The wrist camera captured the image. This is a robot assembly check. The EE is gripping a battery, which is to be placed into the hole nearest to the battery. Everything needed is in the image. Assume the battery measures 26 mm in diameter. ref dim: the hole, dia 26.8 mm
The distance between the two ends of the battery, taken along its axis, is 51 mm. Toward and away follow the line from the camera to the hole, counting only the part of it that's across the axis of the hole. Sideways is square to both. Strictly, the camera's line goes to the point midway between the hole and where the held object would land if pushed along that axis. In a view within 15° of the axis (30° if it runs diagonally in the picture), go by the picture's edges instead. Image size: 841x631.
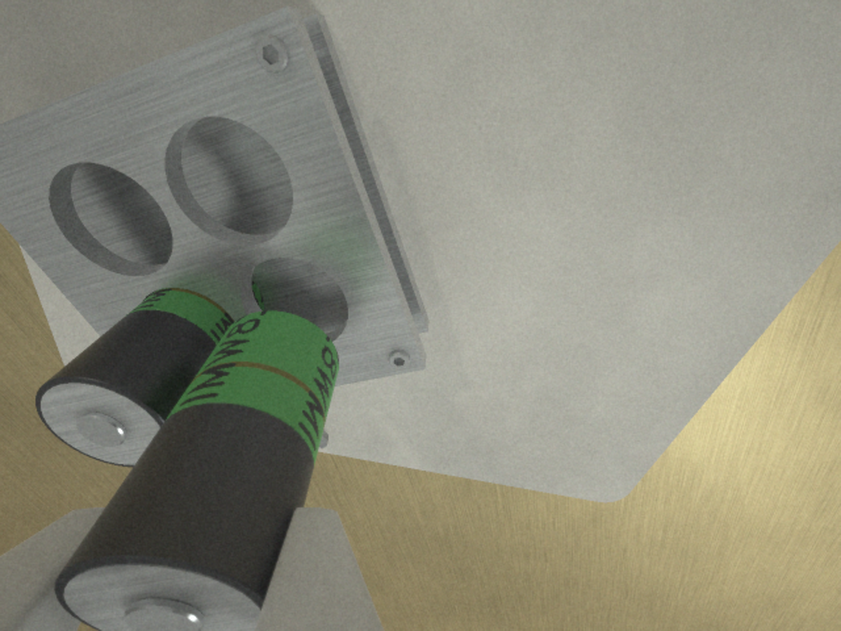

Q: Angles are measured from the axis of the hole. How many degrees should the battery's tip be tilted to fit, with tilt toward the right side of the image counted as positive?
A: 3°
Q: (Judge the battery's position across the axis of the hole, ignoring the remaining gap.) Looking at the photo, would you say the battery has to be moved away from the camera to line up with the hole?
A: No
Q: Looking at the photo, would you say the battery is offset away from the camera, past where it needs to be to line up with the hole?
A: Yes
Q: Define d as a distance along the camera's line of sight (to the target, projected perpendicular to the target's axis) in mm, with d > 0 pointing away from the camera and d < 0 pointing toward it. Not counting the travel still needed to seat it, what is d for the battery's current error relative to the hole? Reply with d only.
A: 4
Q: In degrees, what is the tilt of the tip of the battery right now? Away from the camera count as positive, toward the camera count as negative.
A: +2°
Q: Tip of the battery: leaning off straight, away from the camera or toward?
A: Away
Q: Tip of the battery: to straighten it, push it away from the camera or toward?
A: Toward
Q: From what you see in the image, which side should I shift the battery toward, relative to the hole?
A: The left
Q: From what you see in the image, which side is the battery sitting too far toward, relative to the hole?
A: The right
